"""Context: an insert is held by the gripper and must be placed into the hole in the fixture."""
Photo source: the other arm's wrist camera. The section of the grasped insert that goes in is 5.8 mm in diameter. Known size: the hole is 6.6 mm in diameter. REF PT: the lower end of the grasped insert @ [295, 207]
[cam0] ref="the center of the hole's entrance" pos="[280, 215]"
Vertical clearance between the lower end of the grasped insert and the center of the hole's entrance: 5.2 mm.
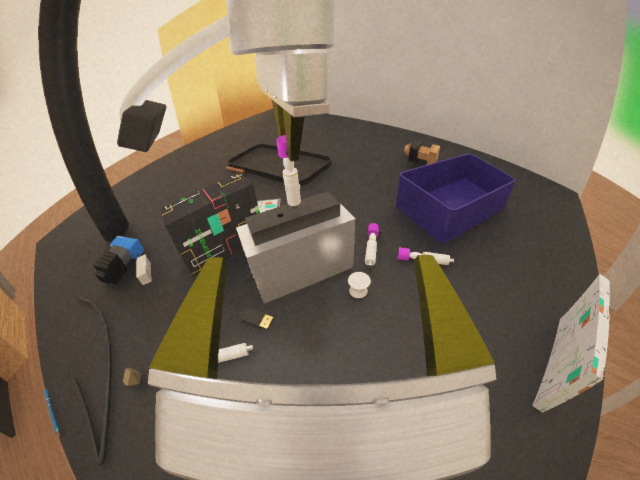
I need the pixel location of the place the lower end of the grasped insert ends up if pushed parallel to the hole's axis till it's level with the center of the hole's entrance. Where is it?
[295, 211]
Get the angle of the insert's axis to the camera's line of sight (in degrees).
49
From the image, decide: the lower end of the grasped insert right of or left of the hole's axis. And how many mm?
14.7 mm right
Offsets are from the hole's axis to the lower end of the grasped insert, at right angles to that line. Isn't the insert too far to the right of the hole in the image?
Yes
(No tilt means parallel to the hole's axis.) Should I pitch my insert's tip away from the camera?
No.
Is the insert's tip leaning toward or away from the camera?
It's leaning away from the camera.
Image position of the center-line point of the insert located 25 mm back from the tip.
[291, 185]
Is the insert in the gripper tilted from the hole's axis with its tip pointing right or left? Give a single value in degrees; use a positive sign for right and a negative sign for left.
1
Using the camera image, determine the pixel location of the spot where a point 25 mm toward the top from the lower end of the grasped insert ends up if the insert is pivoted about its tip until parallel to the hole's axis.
[291, 183]
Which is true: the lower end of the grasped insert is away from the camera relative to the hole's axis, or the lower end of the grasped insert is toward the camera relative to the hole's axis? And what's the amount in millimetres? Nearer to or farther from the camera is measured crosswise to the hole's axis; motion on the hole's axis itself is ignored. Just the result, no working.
2.5 mm away
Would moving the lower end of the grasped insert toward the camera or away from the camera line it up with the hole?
toward
